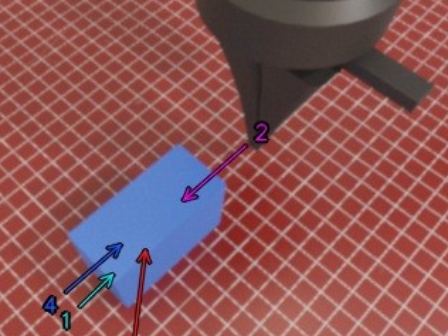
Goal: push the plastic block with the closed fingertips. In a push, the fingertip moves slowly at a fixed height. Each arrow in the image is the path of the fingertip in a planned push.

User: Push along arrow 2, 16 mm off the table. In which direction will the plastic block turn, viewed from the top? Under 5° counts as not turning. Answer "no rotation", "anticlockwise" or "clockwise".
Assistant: no rotation
